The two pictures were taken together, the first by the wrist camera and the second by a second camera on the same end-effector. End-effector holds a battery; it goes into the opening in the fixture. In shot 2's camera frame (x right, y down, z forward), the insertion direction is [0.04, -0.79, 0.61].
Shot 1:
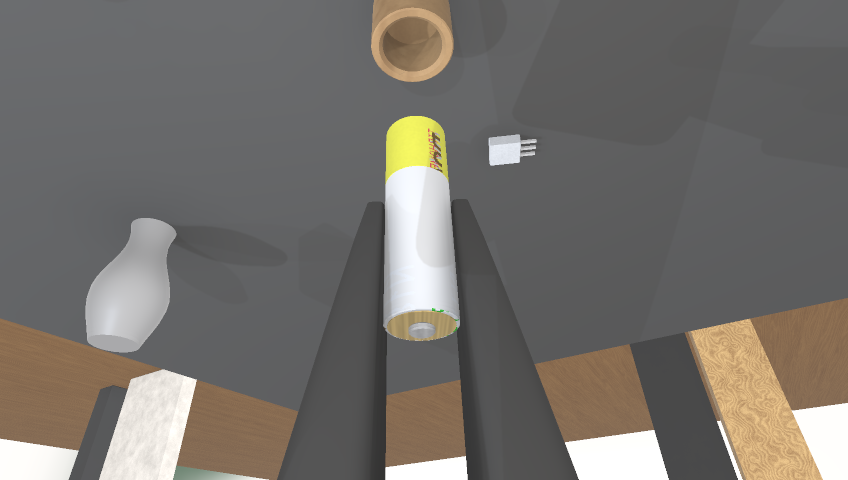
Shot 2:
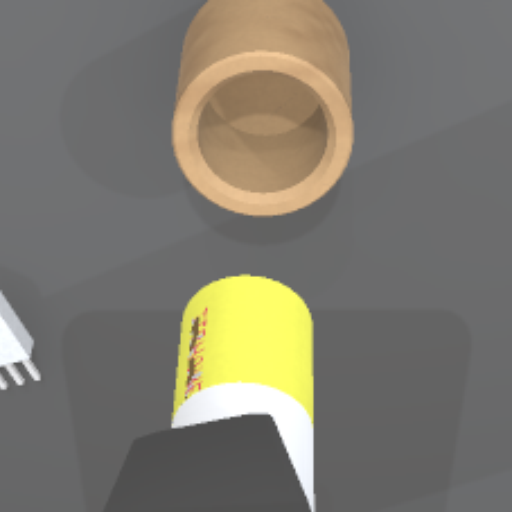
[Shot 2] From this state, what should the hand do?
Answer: It's lined up and straight, so slide it straight in.
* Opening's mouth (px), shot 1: [412, 48]
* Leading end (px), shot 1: [415, 137]
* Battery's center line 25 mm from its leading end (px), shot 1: [418, 219]
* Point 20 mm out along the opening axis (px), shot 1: [413, 94]
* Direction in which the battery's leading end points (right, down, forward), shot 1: [-0.03, -0.82, 0.57]
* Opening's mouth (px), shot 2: [262, 141]
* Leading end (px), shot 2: [247, 325]
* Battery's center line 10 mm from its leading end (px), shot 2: [244, 390]
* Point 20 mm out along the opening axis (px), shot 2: [258, 237]
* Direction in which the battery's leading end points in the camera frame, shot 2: [0.03, -0.79, 0.61]
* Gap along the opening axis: 35.2 mm
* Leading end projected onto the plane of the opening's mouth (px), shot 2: [256, 142]
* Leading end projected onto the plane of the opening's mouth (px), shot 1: [412, 50]
